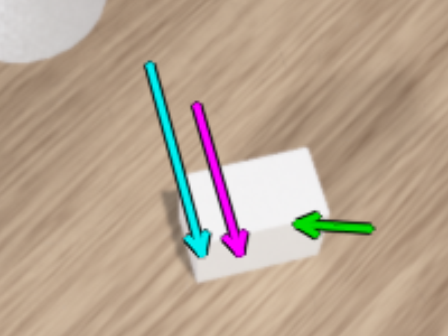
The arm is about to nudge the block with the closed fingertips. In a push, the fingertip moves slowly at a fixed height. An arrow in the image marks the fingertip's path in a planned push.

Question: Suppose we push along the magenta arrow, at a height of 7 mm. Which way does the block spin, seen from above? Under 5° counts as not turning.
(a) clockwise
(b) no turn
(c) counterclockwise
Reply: c

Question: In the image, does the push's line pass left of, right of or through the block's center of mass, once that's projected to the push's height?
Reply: Left of it

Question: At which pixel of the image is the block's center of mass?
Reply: (250, 216)

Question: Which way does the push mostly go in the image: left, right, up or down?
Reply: down

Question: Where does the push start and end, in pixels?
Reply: From (196, 105) to (239, 252)
